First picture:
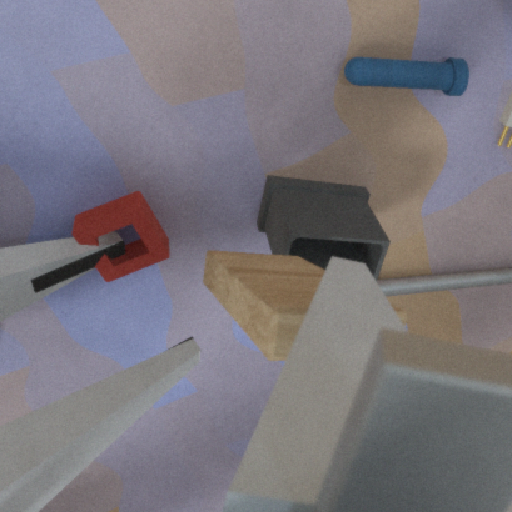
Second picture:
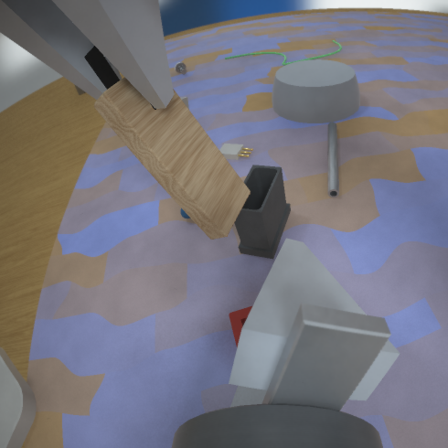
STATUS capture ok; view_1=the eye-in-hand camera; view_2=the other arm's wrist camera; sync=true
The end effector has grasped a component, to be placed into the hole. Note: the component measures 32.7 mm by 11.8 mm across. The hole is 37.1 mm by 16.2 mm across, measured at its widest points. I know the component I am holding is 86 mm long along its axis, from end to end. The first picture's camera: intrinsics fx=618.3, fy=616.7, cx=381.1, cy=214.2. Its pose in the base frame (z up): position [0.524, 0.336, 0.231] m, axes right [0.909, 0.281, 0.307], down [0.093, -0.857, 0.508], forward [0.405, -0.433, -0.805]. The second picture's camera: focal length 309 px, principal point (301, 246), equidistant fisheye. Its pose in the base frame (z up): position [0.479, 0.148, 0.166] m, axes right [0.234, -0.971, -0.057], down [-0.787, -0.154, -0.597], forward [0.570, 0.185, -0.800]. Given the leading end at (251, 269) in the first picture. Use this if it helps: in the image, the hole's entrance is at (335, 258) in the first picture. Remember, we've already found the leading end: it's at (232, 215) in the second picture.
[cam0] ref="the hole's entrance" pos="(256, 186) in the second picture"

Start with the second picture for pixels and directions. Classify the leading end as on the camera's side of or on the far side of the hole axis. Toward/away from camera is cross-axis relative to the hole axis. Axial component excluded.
camera's side
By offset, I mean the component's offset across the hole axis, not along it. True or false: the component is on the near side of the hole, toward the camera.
True
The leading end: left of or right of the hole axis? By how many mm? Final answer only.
left, 17.4 mm
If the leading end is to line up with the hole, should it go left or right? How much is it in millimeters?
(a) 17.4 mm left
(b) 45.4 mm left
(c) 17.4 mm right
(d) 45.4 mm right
c
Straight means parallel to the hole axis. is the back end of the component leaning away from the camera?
yes
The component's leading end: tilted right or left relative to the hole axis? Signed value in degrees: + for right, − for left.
20.6
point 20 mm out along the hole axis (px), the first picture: (349, 290)
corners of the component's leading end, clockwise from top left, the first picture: (208, 252), (295, 258), (292, 285), (205, 280)
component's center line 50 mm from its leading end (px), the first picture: (294, 300)
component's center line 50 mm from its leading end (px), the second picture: (170, 141)
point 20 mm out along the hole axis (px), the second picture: (251, 160)
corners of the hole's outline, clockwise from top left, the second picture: (254, 166), (278, 168), (259, 209), (233, 206)
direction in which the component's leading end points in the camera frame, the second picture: [0.46, 0.63, 0.63]
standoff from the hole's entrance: 10.3 mm
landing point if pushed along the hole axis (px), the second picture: (236, 228)
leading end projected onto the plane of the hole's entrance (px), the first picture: (247, 252)
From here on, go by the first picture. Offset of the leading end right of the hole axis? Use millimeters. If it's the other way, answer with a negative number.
-29.9
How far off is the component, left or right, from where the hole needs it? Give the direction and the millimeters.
29.9 mm left
